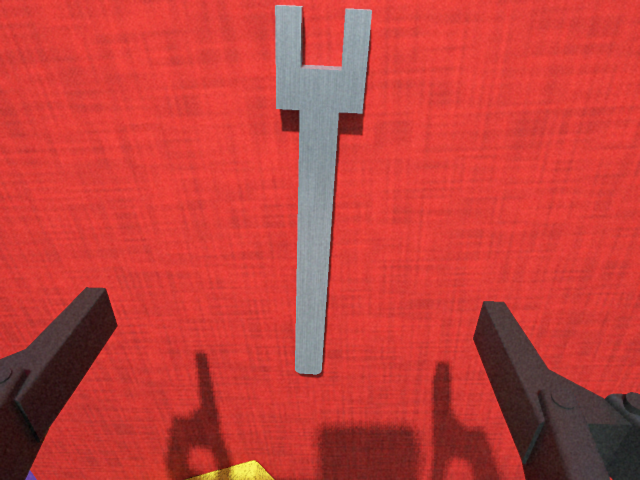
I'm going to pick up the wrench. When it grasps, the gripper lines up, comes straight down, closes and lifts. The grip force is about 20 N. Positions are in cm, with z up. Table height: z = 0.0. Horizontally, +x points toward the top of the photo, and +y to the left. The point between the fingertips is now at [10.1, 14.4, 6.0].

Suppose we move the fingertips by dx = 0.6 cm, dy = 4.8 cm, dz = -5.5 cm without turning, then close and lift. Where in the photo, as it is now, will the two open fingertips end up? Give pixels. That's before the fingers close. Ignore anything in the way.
[53, 204] and [318, 212]

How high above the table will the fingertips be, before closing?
0.5 cm

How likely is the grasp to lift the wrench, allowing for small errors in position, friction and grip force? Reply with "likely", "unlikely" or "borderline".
unlikely

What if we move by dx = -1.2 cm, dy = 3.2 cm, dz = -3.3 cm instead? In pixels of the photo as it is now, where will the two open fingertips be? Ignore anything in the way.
[78, 274] and [358, 283]
